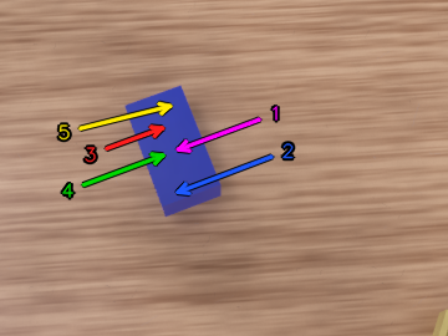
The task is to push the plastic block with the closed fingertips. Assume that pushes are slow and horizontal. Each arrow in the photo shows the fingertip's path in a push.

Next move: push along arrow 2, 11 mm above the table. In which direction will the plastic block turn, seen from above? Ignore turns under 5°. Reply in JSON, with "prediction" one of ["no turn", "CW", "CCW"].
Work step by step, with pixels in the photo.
The push goes from [271, 156] to [178, 192].
In the photo, it goes mostly left.
The center of mass is at [173, 151].
The push's line passes below the center of mass.
Pushing left, below the center of mass, turns it clockwise.
Answer: {"prediction": "CW"}
